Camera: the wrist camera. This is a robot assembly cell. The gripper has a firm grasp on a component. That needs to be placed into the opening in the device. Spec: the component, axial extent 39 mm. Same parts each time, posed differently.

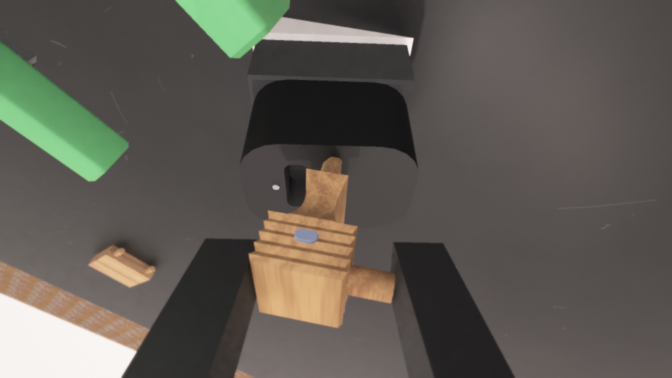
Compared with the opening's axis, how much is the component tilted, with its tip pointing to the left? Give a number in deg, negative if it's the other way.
-11
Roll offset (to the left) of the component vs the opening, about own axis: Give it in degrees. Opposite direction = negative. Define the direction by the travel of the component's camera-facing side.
0
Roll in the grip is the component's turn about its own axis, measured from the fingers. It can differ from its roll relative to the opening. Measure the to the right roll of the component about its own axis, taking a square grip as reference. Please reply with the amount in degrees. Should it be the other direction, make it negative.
1
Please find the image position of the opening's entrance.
[297, 187]
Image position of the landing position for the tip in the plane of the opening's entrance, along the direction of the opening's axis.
[334, 171]
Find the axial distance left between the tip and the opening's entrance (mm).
1.1 mm

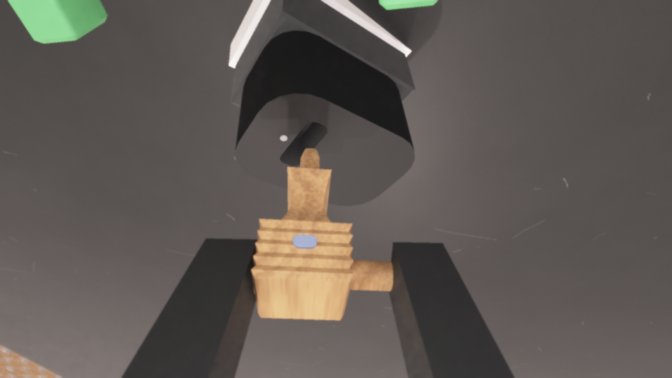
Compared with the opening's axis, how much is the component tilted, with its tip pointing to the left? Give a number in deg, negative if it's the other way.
-4
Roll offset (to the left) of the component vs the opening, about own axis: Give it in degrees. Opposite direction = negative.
29
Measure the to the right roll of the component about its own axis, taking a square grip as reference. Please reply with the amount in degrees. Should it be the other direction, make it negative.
3
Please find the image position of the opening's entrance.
[303, 145]
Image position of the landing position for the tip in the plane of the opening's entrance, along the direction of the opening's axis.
[309, 144]
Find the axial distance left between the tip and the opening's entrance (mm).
7.7 mm

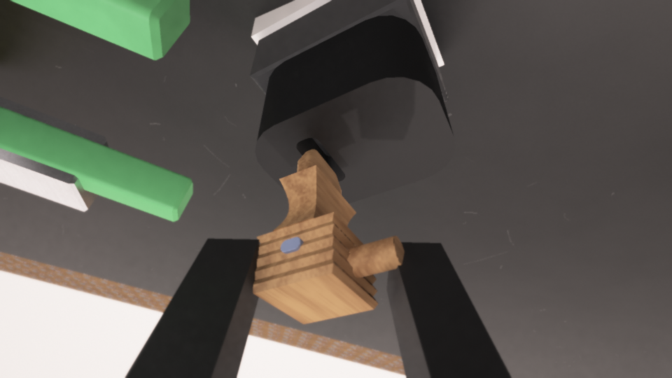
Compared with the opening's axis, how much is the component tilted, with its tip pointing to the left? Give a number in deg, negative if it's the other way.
0
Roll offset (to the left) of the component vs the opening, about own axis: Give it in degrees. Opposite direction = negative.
0
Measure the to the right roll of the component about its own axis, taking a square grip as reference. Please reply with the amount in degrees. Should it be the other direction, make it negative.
-30
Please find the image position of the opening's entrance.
[321, 162]
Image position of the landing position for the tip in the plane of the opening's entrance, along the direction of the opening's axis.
[321, 161]
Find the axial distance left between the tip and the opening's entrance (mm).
1.3 mm

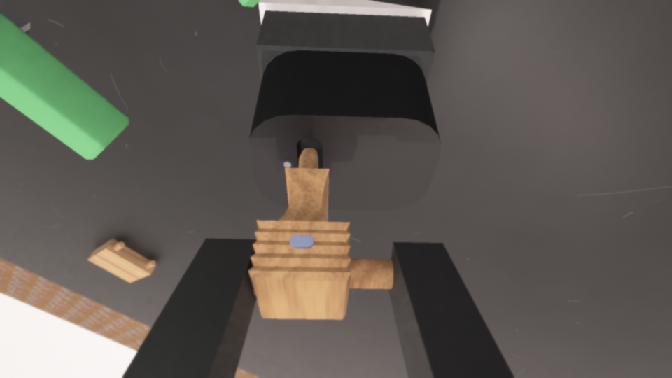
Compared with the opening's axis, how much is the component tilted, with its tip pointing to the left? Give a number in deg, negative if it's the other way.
0
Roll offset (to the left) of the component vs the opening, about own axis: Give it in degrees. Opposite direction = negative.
0
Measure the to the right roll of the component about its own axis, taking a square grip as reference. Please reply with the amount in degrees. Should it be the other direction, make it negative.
0
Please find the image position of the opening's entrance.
[310, 164]
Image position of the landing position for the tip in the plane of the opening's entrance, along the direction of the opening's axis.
[310, 164]
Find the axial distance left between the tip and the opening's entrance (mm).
0.1 mm
